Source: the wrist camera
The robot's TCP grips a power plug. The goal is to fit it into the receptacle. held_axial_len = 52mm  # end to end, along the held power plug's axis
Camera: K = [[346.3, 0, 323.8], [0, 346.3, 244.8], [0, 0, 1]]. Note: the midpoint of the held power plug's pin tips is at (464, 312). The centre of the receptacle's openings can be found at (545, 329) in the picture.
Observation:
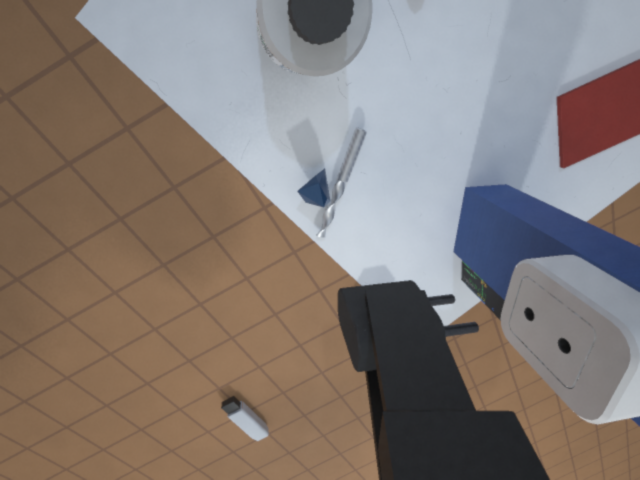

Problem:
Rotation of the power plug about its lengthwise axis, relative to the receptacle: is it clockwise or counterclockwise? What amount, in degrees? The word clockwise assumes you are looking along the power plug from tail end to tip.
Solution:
Clockwise, 1°
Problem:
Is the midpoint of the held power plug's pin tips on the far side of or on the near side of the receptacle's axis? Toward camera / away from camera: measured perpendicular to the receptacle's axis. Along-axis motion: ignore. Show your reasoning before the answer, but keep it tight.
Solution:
Tip at (464, 312), receptacle at (545, 329)
Gap along the axis ≈ 25.9 mm
Pushed straight in, it lands at (518, 304)
Its miss has a component of 19.8 px to the far side
Scale that way ≈ 1.64 px/mm
Offset = 19.8 / 1.64 = 12.1 mm
So: Far side
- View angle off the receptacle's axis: 51°
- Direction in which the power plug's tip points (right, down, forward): [0.98, -0.09, 0.15]
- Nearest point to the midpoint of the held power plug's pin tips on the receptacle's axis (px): (486, 337)
